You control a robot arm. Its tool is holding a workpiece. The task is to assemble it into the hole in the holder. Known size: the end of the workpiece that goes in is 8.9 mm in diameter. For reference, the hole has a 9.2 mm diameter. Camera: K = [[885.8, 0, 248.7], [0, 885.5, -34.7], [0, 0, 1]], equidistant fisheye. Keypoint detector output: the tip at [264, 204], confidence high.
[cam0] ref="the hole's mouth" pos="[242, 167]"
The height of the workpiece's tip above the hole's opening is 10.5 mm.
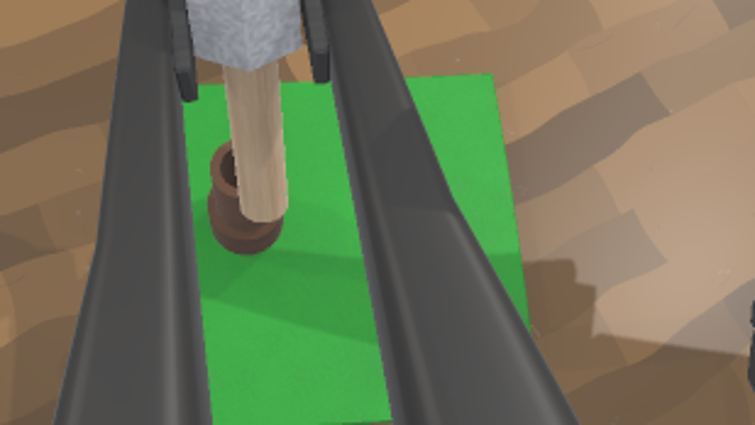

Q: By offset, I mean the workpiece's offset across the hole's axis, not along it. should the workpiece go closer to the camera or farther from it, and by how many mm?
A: farther from the camera, 11.9 mm

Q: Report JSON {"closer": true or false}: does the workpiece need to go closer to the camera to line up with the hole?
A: {"closer": false}

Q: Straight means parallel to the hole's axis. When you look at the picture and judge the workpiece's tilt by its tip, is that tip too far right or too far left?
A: The tip is too far right.

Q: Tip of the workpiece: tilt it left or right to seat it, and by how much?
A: Left by 2°

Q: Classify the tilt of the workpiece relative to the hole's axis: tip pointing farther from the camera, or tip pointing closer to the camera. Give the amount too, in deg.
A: Closer, 22°

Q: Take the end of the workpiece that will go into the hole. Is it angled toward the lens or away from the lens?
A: Toward the lens
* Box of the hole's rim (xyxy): [220, 146, 265, 188]
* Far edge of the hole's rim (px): [241, 146]
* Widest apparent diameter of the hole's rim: 45 px
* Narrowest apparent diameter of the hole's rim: 41 px
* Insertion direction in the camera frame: [0.02, 0.57, 0.82]
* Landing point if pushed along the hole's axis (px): [264, 222]
